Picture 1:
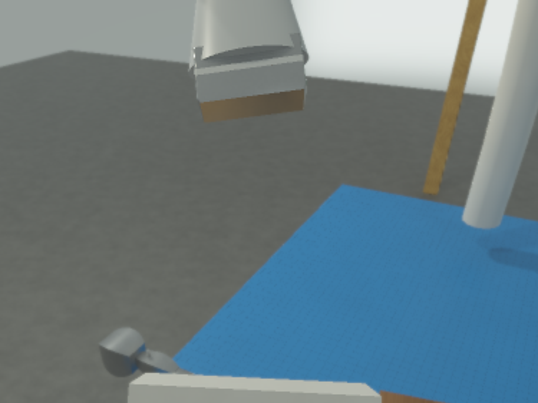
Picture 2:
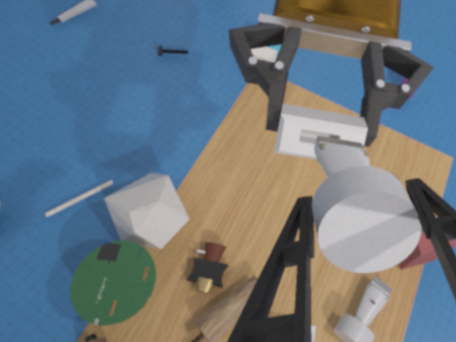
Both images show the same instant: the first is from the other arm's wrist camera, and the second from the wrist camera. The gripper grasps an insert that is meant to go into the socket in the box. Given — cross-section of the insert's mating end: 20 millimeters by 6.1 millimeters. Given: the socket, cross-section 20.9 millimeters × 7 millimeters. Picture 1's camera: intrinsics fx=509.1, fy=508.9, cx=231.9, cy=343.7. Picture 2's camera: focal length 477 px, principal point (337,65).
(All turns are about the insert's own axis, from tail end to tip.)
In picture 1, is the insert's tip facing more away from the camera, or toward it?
toward
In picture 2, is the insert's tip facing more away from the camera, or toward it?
away
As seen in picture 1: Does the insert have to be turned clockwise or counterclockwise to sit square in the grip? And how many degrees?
23 degrees clockwise
